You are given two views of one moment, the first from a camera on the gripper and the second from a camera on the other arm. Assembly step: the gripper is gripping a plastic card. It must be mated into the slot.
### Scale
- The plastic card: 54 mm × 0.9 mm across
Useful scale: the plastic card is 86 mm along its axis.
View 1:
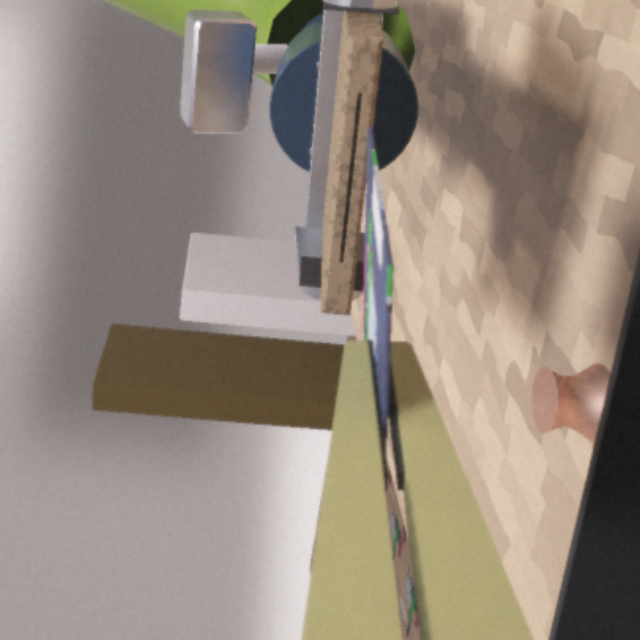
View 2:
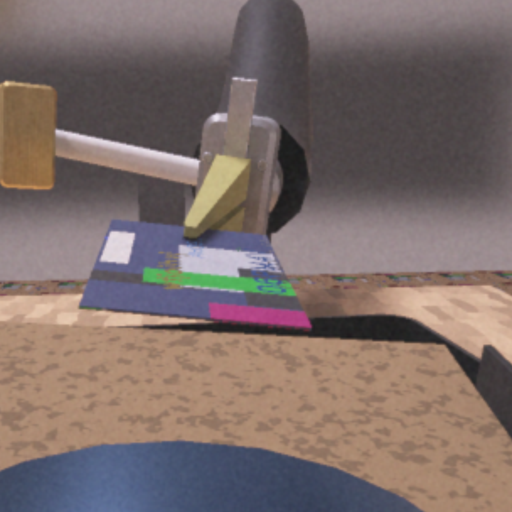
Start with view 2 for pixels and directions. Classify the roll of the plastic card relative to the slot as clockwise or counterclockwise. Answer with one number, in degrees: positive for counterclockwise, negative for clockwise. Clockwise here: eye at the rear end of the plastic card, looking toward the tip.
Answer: 5

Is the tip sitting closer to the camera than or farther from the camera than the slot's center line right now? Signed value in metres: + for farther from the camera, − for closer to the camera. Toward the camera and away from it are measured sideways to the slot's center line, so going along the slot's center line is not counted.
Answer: 0.0038

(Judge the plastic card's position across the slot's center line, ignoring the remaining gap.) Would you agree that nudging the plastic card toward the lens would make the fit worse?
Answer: No
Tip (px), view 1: [366, 226]
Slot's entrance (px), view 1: [350, 182]
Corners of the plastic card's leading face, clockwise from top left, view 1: [367, 131], [371, 132], [366, 314], [363, 314]
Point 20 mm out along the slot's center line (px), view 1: [351, 211]
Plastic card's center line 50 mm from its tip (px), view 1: [375, 315]
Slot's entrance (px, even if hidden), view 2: [187, 352]
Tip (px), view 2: [196, 318]
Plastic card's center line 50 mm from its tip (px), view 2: [191, 257]
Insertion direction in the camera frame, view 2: [-0.06, 0.35, -0.94]
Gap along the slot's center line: 0.0284 m
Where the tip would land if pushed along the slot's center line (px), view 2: [186, 370]
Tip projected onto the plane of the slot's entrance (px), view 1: [363, 183]
